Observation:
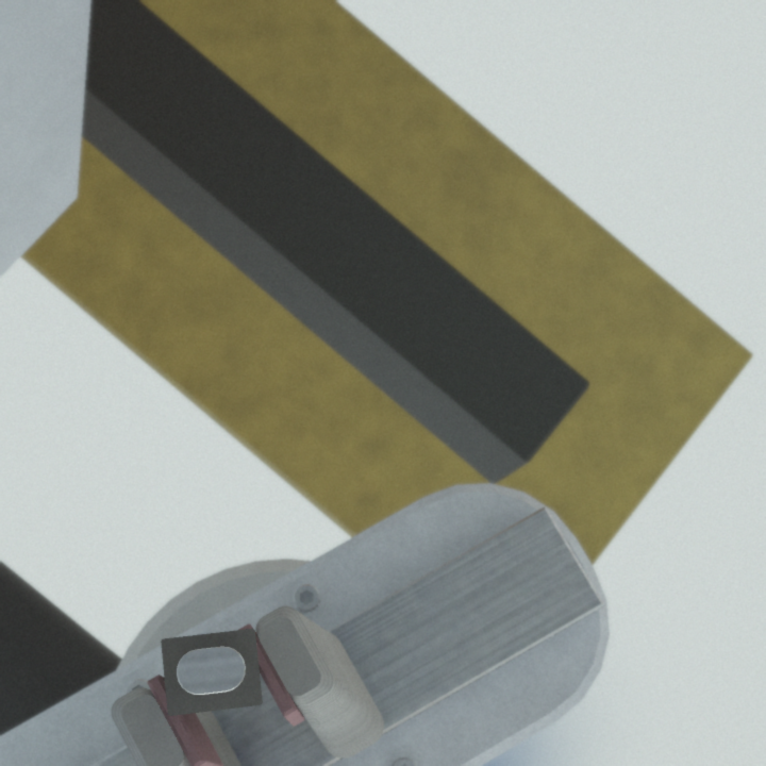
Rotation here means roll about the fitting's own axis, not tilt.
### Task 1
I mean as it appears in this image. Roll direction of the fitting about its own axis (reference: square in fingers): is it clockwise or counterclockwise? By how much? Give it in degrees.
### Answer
22.9° clockwise
